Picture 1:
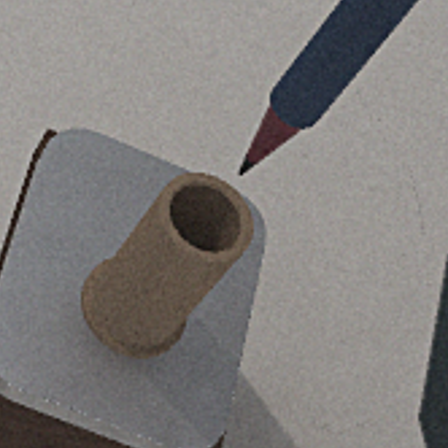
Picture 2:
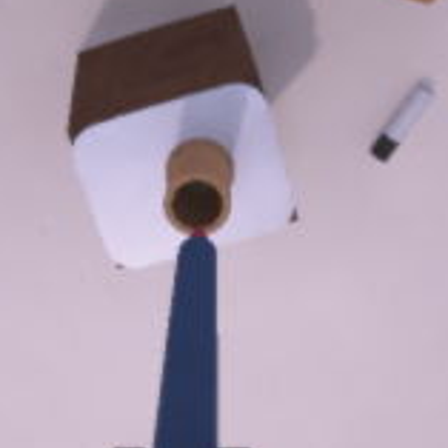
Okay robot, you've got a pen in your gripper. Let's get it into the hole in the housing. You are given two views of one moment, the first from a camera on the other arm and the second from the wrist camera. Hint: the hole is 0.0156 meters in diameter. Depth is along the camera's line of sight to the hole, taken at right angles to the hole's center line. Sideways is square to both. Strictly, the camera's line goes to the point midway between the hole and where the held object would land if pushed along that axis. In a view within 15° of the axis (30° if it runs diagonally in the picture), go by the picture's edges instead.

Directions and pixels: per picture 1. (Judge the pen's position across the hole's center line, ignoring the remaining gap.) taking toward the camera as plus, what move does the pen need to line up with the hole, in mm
-1 mm

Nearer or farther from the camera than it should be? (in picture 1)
nearer
